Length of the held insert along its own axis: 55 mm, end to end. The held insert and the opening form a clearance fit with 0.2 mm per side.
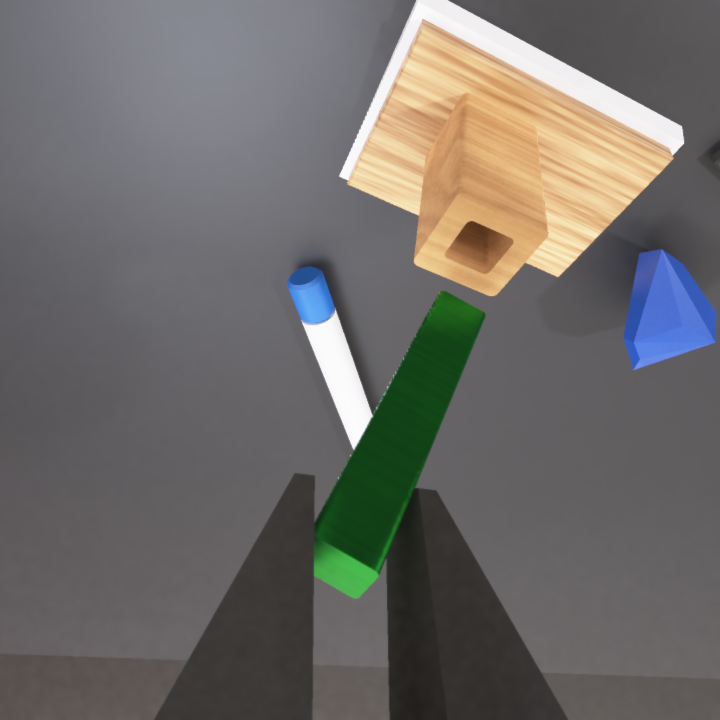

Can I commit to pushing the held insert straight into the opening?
Not yet. Tilt the held insert's back end 13.8° to the right and 10.0° away from the viewer, pivoting on its tip. Roll it 5.7° clockwise, as seen from its back end. Move the held insert 4.3 mm to the right and 7.4 mm toward the viewer. Then slide it straight in.

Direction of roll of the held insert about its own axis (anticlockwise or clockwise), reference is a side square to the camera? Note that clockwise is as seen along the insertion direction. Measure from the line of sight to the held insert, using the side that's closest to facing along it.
Clockwise

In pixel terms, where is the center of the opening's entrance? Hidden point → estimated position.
(478, 248)

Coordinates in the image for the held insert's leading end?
(453, 318)

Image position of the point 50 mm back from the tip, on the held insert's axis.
(349, 537)

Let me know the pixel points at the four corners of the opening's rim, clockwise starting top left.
(469, 219), (516, 240), (486, 275), (442, 256)

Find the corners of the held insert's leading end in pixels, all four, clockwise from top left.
(441, 288), (487, 313), (464, 347), (421, 323)

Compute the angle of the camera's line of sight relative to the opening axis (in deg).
39.3°

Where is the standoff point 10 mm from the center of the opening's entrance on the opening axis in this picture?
(478, 284)

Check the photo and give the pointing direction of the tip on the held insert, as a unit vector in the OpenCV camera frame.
[0.38, -0.62, 0.69]

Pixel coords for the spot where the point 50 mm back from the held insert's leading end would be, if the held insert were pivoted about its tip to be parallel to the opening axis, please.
(441, 585)

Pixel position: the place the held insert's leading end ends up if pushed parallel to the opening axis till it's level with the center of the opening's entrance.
(455, 277)
